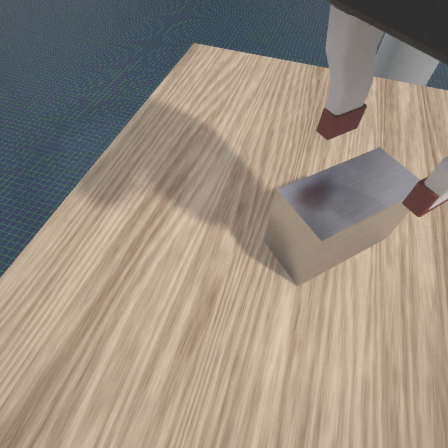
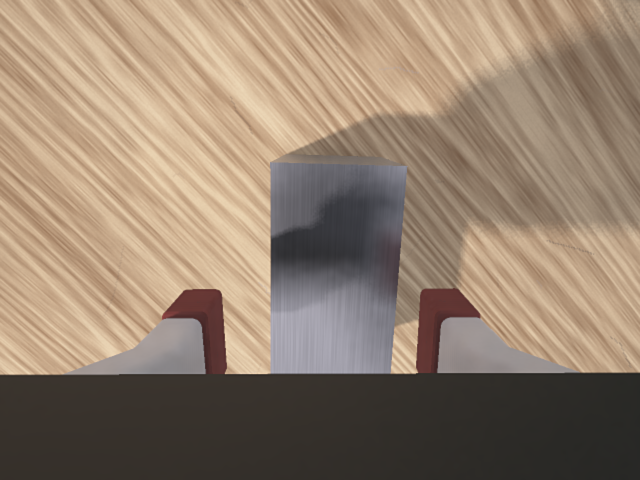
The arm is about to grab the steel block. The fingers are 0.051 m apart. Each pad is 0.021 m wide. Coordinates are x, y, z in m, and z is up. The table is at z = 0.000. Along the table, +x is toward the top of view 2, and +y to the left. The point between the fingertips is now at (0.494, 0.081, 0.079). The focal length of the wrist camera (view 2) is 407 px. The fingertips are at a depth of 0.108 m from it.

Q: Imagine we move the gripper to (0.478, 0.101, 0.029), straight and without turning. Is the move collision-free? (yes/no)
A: no
